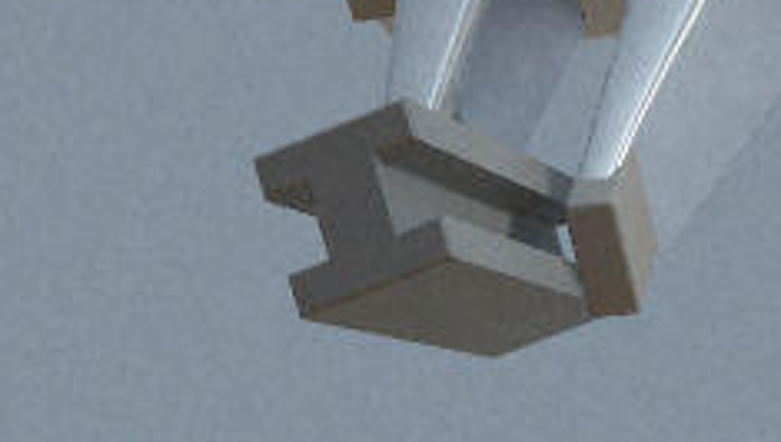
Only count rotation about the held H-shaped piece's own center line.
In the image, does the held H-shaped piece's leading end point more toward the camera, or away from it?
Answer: toward

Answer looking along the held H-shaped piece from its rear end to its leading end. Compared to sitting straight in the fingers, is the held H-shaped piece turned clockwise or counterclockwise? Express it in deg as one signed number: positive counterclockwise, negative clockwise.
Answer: -15

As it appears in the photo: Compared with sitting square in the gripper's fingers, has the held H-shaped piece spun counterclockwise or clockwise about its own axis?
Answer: counterclockwise
